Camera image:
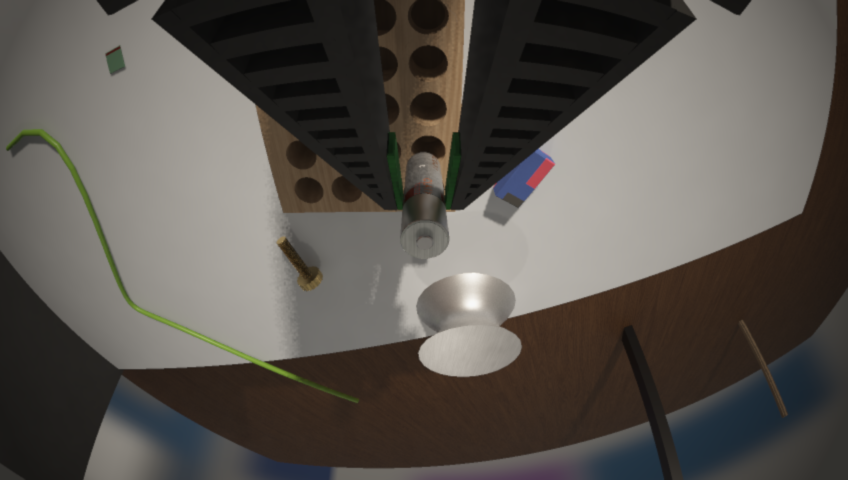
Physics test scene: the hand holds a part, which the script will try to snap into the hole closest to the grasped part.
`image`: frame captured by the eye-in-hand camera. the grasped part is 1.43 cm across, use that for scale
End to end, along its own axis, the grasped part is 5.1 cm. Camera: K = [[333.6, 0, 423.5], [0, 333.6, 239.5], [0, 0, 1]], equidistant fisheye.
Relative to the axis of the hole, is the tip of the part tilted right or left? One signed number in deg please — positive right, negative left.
-1

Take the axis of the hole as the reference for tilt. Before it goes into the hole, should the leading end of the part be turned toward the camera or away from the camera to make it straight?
toward

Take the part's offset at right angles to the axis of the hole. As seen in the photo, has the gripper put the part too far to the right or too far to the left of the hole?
It has put it too far to the left.

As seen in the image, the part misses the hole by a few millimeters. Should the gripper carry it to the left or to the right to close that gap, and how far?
To the right, 2.0 mm

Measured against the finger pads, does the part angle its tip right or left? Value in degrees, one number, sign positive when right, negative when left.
-1

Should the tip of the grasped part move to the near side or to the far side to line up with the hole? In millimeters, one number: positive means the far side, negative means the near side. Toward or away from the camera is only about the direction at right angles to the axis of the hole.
-2.3

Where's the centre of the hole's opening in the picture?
(428, 151)

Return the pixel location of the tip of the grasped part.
(423, 168)

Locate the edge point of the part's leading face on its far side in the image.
(423, 183)

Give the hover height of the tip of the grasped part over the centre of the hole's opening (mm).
11.6 mm

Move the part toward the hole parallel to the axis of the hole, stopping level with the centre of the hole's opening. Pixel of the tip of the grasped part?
(423, 155)
